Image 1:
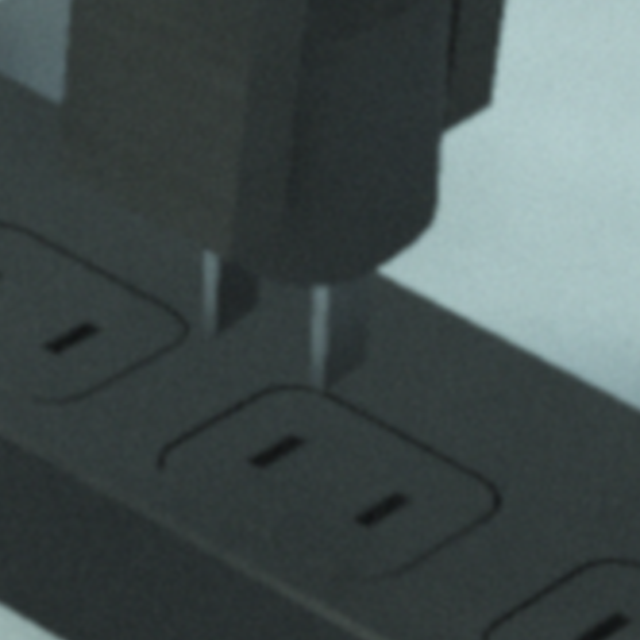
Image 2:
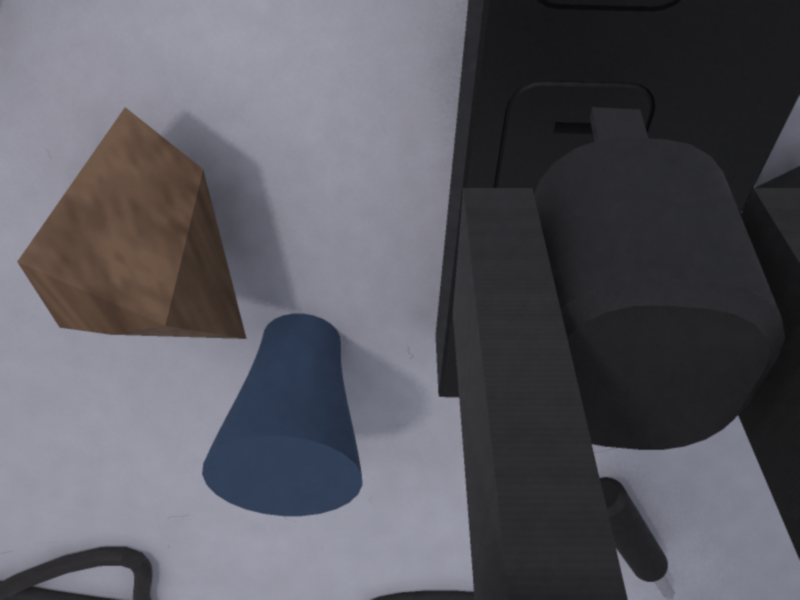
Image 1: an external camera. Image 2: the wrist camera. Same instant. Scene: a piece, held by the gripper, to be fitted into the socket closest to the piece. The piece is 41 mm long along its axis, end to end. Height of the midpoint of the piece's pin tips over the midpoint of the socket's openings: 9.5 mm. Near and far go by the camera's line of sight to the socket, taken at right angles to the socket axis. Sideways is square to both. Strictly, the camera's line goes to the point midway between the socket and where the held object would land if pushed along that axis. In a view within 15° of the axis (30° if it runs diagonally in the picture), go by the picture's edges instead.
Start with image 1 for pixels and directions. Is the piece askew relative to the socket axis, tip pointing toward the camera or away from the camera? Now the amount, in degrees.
Away, 5°
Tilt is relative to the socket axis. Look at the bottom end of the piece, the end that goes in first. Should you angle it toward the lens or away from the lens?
toward
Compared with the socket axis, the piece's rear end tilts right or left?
Left
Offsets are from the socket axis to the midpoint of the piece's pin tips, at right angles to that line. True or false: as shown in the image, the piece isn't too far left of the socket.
False
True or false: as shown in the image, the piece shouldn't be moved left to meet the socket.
True
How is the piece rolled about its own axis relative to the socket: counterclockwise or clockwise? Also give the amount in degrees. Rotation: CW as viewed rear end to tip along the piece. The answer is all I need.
Counterclockwise, 2°
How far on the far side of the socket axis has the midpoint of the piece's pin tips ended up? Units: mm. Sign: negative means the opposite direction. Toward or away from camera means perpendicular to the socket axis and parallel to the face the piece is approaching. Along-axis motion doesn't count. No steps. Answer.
6
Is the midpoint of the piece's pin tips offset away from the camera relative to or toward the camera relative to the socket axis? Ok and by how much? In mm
Away, 6 mm
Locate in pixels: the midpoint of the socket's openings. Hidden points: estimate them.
(329, 480)
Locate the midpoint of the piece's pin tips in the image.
(284, 349)
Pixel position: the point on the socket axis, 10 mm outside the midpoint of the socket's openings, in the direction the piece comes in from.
(341, 389)
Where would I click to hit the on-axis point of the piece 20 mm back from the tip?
(290, 170)
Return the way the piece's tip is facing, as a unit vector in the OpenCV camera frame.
[-0.03, 0.71, 0.70]
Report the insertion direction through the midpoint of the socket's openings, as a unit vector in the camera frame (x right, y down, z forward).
[-0.09, 0.76, 0.64]
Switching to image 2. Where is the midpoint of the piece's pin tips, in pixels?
(604, 152)
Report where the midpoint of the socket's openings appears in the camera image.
(567, 163)
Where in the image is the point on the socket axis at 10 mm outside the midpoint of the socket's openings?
(579, 201)
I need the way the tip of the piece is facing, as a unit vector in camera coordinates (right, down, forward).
[0.11, -0.71, 0.69]
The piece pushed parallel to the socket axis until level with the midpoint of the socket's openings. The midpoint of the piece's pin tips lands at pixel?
(590, 117)
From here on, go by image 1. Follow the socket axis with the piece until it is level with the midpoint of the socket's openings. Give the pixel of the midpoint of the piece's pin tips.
(274, 435)
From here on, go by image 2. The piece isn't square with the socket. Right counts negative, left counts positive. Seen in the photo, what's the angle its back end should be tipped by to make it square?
-5°
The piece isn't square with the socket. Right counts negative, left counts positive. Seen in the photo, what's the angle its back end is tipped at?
5°
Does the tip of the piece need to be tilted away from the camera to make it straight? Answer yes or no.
no
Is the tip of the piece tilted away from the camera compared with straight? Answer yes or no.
yes
